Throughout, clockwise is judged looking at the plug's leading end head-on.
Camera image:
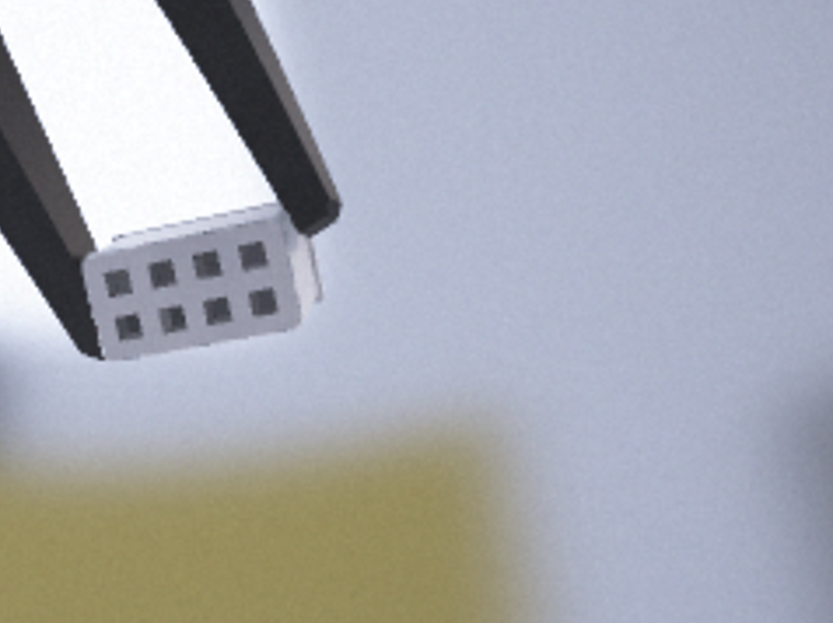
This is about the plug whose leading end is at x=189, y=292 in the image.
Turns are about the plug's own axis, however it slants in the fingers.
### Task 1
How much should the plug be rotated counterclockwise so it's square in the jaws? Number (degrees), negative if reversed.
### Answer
21
